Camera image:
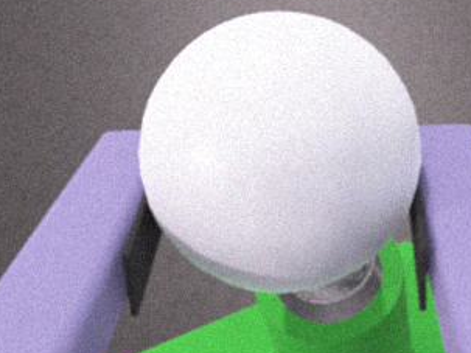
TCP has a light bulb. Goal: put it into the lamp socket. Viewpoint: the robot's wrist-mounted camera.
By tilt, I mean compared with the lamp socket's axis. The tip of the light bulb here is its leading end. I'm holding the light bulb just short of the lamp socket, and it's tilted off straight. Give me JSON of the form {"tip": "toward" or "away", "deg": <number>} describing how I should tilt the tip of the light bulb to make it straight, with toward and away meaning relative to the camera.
{"tip": "toward", "deg": 8}

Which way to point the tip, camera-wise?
Toward the camera.

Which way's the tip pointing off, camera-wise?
Away from the camera.

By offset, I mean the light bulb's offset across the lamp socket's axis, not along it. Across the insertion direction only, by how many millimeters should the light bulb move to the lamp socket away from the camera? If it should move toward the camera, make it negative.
-2 mm

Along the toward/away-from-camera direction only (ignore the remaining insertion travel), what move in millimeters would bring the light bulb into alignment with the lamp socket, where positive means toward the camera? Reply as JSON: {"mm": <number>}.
{"mm": 2}

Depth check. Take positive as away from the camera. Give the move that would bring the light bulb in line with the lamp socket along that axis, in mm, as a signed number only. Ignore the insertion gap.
-2

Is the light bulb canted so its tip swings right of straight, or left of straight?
Right
